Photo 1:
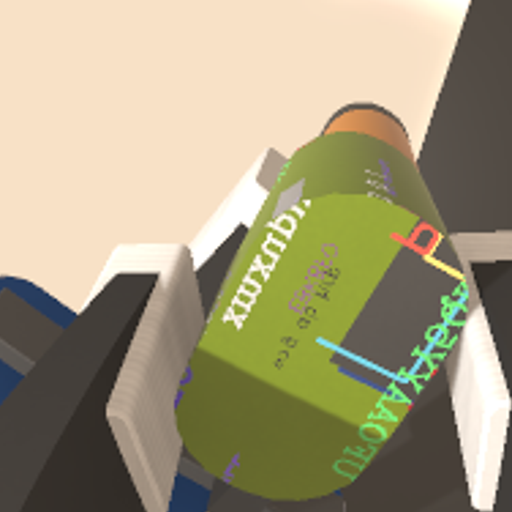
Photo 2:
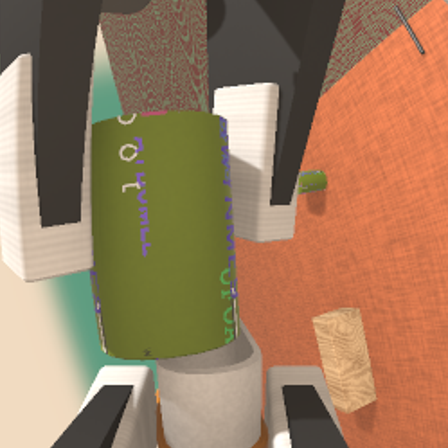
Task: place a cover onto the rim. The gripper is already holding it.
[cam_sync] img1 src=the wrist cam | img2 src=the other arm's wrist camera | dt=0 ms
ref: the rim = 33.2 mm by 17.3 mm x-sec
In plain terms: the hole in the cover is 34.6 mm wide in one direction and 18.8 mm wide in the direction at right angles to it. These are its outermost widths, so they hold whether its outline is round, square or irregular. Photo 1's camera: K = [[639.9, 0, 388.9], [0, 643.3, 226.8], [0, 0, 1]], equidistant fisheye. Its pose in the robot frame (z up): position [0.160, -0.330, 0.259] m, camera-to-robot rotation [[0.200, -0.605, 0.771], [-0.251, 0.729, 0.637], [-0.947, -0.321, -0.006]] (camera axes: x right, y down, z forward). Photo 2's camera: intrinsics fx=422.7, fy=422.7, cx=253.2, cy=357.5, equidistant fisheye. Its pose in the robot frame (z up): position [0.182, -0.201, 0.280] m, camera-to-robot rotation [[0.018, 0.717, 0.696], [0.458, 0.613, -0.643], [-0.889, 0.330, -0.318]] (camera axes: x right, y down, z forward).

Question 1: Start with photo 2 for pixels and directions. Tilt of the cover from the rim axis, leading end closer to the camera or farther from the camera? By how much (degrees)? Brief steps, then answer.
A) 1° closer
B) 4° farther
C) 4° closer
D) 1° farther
If it were straight, the cover would be seen about 72° from end-on
It's seen about 76° from end-on
Its back end leans 76 - 72 = 4° farther from the camera, so its leading end points closer to the camera
So: C

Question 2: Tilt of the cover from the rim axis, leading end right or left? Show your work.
Leading end at x=169, y=324
30 mm back along its center line: x=155, y=162
If it were straight, that would be at x=161, y=160
The difference has a component of 7.0 px left
At about 5.73 px/mm, that's 7.0 / 5.73 = 1.2 mm
Its back end leans asin(1.2 / 30) = 2° that way, so its leading end points right
So: Right

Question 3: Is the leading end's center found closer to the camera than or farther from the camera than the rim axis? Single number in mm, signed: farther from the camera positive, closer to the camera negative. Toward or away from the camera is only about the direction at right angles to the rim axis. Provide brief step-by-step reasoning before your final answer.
Photo 2: leading end at x=169, y=324, rim at x=202, y=335
Photo 1: leading end at x=323, y=252, rim at x=346, y=279
Let g be the gap along the axis, d the offset away from photo 2's camera, and s the offset to the right in photo 2
s ≈ -5.9 mm
In photo 2 it looks 2.4 mm out along the axis: 0.94 g + 0.34 d + 0.01 s = 2.4
In photo 1 it looks -4.1 mm out along the axis: 0.46 g - 0.76 d + 0.46 s = -4.1
Solving: g = 1.6 mm, d = 2.8 mm
So: 2.8

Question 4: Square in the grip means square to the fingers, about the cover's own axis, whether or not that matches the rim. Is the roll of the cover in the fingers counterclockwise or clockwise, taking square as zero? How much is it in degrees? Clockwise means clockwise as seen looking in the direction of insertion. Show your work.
Across its leading end, its midline runs from x=107, y=332 to x=232, y=318
Square in the fingers, that would run from x=113, y=340 to x=218, y=311
So it's rolled about 32° clockwise
So: Clockwise, 32°
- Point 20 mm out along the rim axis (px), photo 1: x=346, y=349
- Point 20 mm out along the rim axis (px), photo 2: x=198, y=225
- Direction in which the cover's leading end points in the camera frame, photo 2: [0.06, 0.94, 0.33]
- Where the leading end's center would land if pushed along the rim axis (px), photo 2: x=170, y=333
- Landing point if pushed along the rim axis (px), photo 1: x=323, y=248
